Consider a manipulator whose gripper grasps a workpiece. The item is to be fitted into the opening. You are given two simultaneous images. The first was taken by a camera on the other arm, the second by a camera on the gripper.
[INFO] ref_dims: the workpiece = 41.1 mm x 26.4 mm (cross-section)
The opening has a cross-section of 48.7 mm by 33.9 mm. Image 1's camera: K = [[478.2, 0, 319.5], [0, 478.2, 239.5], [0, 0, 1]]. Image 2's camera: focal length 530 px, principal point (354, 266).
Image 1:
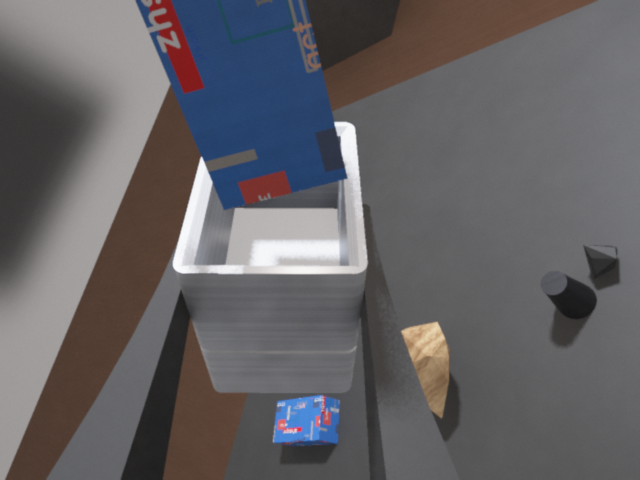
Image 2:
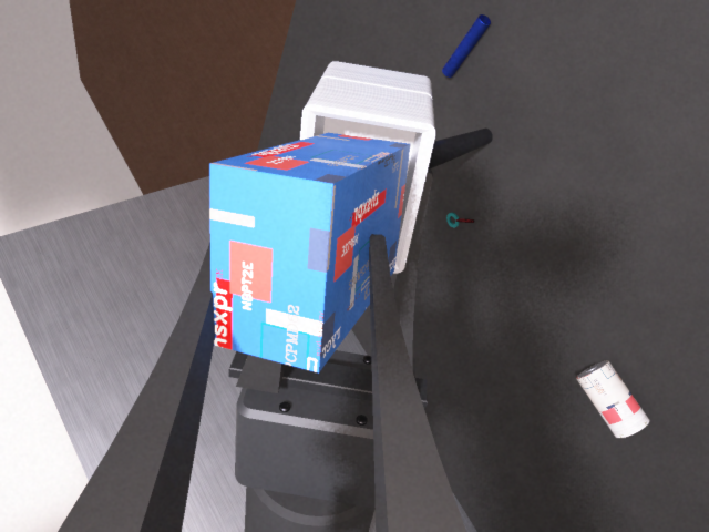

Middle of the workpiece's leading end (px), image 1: (284, 153)
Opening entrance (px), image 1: (277, 185)
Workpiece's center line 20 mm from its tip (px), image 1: (258, 71)
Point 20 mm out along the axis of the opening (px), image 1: (272, 115)
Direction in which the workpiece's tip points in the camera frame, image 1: [0.24, 0.79, 0.56]
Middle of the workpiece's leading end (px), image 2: (362, 203)
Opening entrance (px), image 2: (357, 196)
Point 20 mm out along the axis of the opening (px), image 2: (351, 225)
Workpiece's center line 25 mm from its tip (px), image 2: (335, 222)
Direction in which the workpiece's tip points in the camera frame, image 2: [0.31, -0.32, 0.90]
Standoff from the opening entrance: 8.3 mm
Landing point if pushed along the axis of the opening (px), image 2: (364, 191)
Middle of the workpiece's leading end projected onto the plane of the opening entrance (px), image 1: (285, 180)

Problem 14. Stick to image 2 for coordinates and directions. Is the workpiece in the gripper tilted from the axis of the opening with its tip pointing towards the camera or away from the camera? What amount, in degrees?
12 degrees away

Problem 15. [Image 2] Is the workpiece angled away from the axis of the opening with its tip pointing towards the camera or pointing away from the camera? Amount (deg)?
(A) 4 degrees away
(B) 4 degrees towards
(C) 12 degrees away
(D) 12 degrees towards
C

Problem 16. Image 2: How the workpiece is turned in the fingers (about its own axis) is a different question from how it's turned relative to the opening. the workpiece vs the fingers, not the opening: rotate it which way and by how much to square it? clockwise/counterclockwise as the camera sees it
counterclockwise, 4°

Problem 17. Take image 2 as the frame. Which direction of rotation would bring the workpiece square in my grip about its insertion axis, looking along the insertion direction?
Counterclockwise

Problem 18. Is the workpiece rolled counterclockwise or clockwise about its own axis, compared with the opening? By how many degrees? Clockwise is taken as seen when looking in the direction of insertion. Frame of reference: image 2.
5 degrees counterclockwise

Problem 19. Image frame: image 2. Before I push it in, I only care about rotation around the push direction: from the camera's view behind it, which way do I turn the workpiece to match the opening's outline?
Clockwise

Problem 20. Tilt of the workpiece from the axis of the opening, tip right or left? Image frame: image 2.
Right

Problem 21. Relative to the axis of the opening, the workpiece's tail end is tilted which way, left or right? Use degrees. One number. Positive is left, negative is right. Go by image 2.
15

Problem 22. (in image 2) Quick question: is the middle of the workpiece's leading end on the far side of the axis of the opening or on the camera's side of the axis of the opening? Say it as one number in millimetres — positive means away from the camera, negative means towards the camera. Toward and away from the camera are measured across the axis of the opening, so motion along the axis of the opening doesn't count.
-2.1

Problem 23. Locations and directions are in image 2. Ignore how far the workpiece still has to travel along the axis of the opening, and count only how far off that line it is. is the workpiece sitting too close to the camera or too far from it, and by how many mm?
too close to the camera, 2.1 mm
